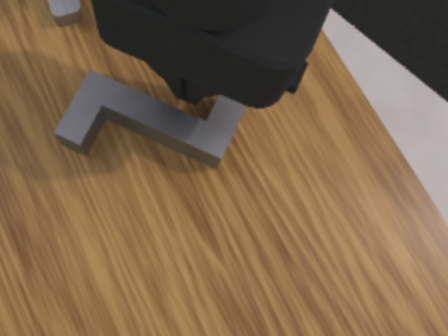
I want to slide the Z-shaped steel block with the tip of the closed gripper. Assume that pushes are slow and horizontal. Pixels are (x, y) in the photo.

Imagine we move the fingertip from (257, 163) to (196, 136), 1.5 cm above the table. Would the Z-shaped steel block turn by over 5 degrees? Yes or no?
No
